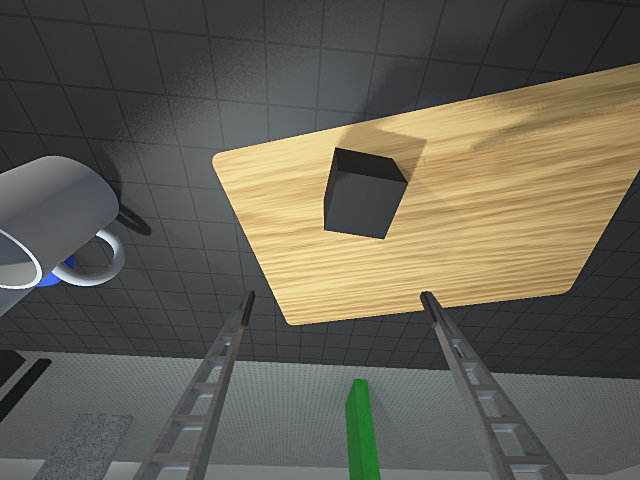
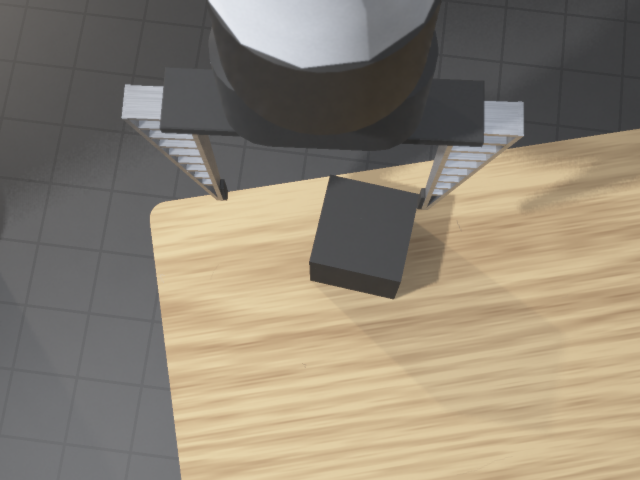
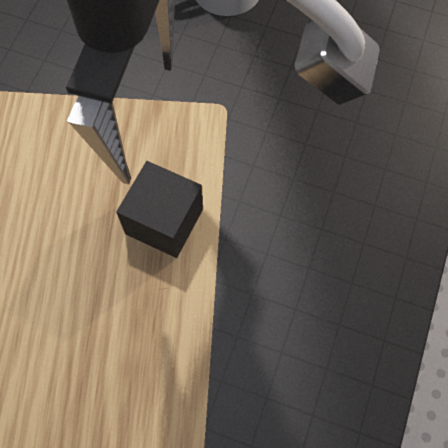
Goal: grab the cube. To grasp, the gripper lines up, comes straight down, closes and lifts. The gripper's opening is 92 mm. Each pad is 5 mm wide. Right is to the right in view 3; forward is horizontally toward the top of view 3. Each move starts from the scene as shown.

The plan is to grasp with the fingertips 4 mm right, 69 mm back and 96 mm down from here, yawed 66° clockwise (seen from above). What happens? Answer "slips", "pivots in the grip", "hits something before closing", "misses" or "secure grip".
misses

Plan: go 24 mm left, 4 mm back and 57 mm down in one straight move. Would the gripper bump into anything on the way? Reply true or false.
false

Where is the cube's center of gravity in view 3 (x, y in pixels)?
(162, 210)

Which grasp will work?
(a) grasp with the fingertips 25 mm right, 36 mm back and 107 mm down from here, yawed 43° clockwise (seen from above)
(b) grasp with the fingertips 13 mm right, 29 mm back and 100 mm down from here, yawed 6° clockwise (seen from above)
(b)

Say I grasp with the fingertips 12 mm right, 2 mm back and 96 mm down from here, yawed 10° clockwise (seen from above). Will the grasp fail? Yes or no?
Yes

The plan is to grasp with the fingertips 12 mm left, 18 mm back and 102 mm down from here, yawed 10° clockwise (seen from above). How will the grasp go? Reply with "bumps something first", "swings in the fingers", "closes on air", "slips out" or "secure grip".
secure grip

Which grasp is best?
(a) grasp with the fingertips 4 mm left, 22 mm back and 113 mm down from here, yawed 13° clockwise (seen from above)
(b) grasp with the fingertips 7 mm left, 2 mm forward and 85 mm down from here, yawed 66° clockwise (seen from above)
(a)

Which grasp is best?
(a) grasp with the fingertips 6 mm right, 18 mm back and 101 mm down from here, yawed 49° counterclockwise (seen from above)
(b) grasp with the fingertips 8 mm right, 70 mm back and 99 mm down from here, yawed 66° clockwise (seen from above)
(a)

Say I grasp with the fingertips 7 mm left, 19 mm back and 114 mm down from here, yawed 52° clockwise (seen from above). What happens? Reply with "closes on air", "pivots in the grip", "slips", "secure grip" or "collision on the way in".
slips

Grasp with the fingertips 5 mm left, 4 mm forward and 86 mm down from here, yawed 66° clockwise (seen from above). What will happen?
It slips out as the fingers close.

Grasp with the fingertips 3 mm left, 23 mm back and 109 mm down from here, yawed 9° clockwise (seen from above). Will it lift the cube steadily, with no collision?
Yes.

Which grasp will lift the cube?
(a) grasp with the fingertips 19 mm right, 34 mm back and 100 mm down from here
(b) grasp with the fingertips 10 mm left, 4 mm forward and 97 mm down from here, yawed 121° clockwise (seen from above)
(a)
